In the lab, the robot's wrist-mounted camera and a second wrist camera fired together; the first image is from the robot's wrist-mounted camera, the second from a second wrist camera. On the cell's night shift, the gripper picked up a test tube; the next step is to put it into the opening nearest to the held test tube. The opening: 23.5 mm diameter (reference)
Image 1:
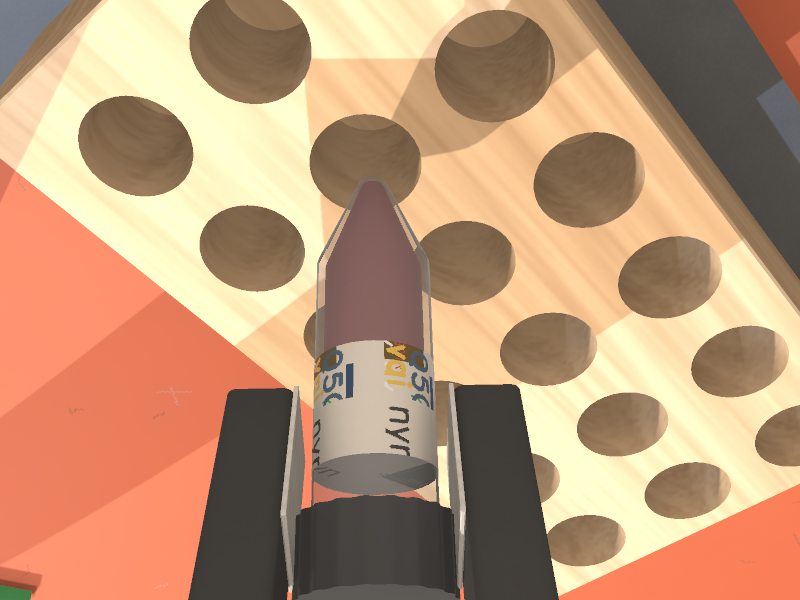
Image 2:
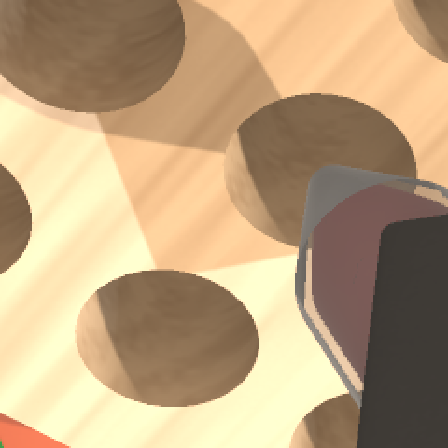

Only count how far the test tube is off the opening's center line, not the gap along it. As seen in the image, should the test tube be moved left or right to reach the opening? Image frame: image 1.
Left
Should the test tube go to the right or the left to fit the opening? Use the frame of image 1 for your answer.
It should go to the left.
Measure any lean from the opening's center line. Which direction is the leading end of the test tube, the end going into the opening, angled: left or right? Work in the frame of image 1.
left
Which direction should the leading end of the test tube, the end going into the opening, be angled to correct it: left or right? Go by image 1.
right
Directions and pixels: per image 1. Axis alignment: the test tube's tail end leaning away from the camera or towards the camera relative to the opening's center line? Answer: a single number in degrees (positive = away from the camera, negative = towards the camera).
23
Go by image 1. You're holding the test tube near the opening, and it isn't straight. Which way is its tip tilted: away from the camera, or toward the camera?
toward
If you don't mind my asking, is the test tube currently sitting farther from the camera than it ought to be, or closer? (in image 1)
farther
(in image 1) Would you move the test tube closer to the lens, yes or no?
Yes
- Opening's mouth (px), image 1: (365, 165)
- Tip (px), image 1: (372, 184)
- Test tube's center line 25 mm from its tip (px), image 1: (373, 289)
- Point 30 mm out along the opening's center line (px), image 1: (361, 246)
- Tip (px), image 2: (329, 185)
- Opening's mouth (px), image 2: (320, 174)
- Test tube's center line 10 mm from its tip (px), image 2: (358, 225)
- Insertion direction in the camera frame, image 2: [-0.07, -0.58, 0.81]
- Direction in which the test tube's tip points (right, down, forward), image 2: [-0.44, -0.46, 0.77]
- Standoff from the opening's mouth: 4.9 mm
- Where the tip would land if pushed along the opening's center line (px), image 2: (331, 161)
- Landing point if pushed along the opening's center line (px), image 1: (373, 172)
